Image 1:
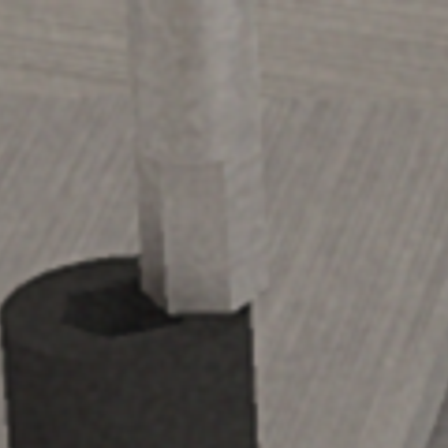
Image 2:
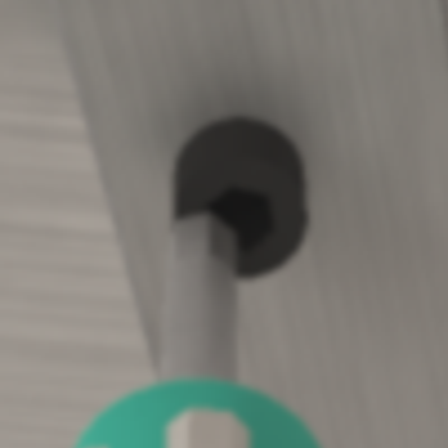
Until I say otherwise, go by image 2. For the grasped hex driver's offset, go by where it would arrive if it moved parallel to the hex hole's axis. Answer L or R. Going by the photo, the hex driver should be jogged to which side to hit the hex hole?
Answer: R

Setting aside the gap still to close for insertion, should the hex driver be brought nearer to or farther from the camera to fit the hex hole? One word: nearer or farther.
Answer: nearer

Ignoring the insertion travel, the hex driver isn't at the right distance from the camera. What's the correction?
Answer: Bring it closer to the camera.

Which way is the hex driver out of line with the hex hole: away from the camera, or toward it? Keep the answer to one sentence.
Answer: It is out of line away from the camera.
